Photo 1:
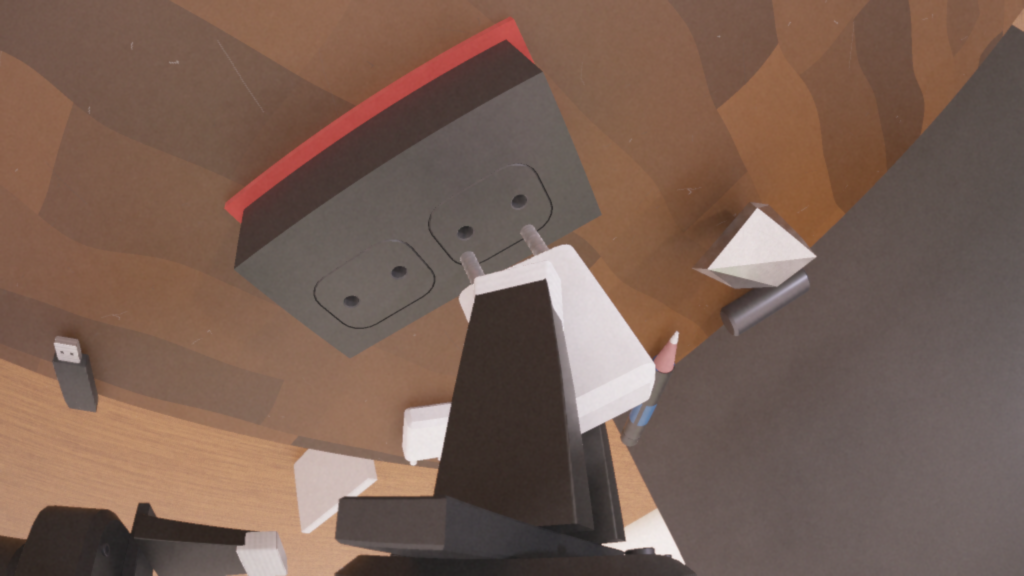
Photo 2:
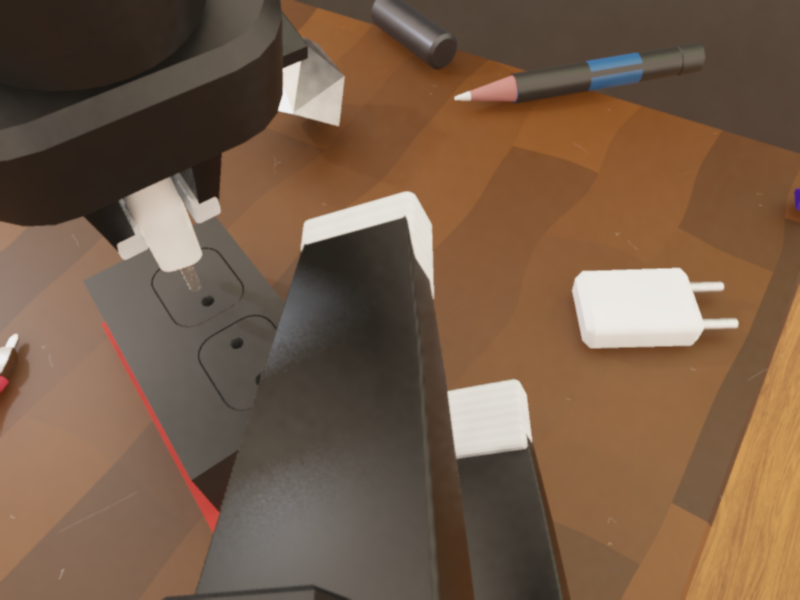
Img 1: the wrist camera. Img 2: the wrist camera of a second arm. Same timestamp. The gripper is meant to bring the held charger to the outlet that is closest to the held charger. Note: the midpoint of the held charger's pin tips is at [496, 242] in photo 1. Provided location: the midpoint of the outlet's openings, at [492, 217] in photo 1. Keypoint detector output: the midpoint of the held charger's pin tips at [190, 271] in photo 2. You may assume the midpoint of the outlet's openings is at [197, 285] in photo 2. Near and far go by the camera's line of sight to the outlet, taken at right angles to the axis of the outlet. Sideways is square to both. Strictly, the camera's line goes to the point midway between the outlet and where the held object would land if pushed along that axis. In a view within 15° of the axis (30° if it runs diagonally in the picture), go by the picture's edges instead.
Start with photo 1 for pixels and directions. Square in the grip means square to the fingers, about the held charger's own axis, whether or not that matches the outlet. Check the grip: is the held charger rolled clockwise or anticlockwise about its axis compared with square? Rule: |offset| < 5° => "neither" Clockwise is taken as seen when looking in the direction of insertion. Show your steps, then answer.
Across its tip, its midline runs from [460, 259] to [533, 226]
Square in the fingers, that would run from [463, 263] to [531, 221]
So it's rolled about 11° clockwise
So: Clockwise
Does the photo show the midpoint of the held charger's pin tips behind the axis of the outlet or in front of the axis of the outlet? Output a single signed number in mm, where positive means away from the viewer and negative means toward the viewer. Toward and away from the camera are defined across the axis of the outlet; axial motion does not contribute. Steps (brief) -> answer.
Photo 1: tip at [496, 242], outlet at [492, 217]
Photo 2: tip at [190, 271], outlet at [197, 285]
Let g be the gap along the axis, d the offset away from photo 1's camera, and s the offset to the right in photo 1
s ≈ -2.1 mm
In photo 1 it looks 7.1 mm out along the axis: 0.65 g + 0.76 d + 0.01 s = 7.1
In photo 2 it looks 0.2 mm across the axis (right is positive): 1.0 d = 0.2
Solving: g = 10.7 mm, d = 0.2 mm
So: +0.2
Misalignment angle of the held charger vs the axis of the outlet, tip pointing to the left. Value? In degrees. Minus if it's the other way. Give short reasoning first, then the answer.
Tip at [496, 242]
50 mm back along its center line: [573, 378]
If it were straight, that would be at [563, 382]
The difference has a component of 10.8 px to the right
At about 4.45 px/mm, that's 10.8 / 4.45 = 2.4 mm
Its tail end leans asin(2.4 / 50) = 3° that way, so its tip points to the left
So: +3
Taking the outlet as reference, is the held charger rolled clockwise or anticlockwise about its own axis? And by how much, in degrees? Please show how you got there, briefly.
Across its tip, its midline runs from [460, 259] to [533, 226]
Matched to the outlet, that would run from [463, 263] to [531, 221]
So it's rolled about 11° clockwise
So: 11° clockwise
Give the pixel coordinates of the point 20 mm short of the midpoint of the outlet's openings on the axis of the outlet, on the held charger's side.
[513, 260]
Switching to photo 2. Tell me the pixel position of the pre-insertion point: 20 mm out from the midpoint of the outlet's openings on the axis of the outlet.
[179, 251]
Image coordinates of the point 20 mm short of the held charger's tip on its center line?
[171, 233]
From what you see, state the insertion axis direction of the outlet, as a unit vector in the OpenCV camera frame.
[0.05, 0.60, 0.80]
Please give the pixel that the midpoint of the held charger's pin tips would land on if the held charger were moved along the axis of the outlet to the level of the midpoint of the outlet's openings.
[199, 288]
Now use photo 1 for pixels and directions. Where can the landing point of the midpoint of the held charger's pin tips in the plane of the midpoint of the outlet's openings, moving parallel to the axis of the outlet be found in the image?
[486, 221]
